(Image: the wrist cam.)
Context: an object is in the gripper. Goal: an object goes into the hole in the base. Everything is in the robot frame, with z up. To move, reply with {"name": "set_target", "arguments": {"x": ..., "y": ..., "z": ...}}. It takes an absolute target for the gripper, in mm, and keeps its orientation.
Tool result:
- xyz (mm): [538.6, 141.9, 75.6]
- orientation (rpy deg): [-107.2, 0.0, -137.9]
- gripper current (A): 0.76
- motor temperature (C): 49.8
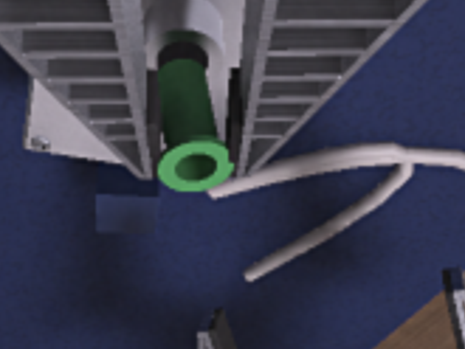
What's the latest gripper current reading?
0.76 A
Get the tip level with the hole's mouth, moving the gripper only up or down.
{"name": "set_target", "arguments": {"x": 538.6, "y": 141.9, "z": 70.3}}
